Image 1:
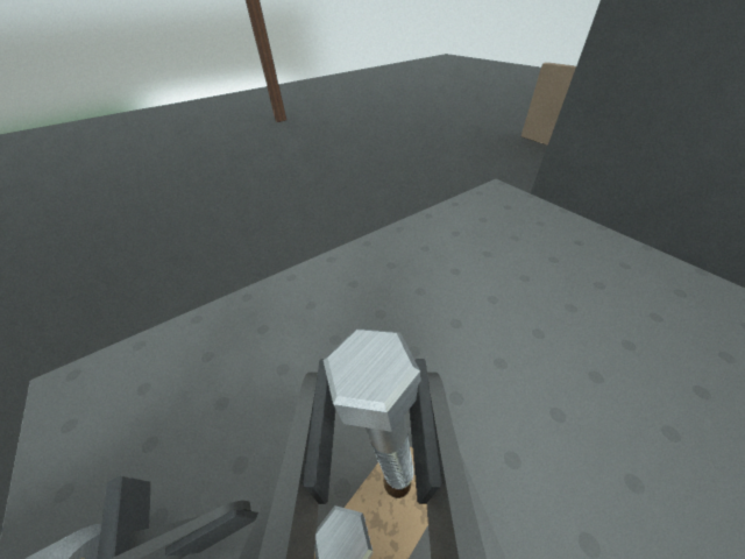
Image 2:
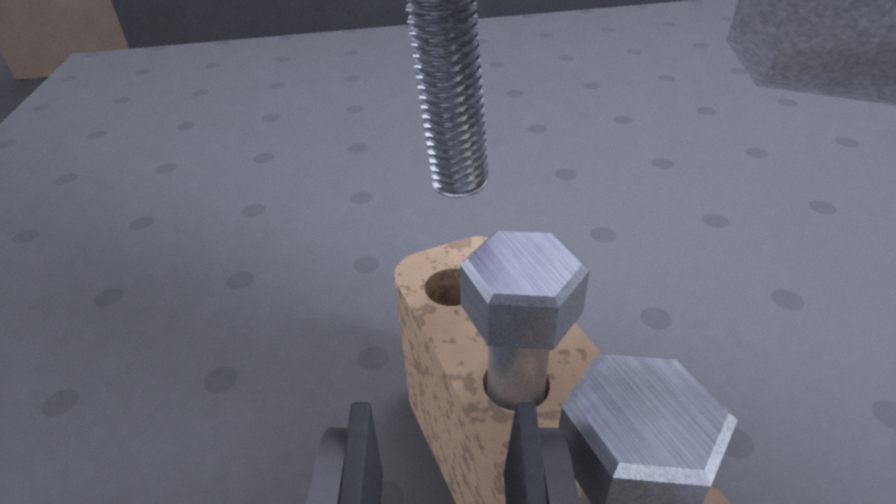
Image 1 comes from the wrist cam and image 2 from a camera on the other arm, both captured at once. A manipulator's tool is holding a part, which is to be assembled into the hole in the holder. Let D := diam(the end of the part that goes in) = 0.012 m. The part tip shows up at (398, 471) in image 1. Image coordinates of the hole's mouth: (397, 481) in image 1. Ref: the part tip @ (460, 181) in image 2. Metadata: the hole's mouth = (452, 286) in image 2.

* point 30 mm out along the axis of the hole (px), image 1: (398, 463)
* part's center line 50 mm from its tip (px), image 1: (384, 419)
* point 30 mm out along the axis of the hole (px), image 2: (448, 179)
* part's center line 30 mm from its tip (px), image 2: (445, 39)
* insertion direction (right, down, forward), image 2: [0.04, 0.78, 0.62]
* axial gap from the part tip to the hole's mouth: 30.2 mm
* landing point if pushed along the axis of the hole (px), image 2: (462, 290)
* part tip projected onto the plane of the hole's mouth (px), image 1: (397, 488)
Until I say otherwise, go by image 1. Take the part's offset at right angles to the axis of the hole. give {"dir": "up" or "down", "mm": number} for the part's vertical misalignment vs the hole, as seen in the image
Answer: {"dir": "down", "mm": 2.8}
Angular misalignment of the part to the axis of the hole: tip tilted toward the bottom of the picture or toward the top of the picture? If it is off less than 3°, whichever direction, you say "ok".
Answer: ok
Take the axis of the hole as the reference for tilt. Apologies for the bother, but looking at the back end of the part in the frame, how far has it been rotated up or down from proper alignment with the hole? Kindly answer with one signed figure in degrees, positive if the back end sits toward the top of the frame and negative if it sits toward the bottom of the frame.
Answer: +2°
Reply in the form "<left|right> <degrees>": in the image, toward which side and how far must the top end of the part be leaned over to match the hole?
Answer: right 5
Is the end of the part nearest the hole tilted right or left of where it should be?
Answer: right
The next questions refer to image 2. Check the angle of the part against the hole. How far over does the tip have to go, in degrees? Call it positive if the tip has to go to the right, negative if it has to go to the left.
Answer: -4°
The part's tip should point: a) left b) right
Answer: a
